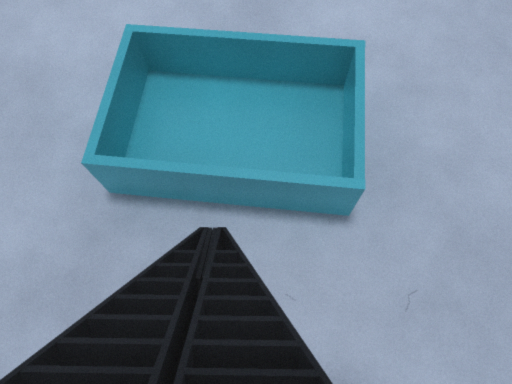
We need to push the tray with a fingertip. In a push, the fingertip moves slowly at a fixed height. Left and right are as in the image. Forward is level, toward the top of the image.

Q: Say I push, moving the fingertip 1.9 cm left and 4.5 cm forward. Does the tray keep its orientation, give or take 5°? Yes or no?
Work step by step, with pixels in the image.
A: The push goes from (214, 246) to (173, 139).
In the image, it goes mostly up.
The center of mass is at (235, 123). Projected to the push's height, it's at (234, 109).
The push's line passes left of the center of mass.
Pushing up, left of the center of mass, turns it clockwise.
Answer: No

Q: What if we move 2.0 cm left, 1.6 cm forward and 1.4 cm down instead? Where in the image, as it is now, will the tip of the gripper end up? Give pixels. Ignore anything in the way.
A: (170, 218)

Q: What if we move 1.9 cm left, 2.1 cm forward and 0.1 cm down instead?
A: (166, 194)

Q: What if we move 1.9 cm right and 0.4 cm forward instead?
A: (266, 235)
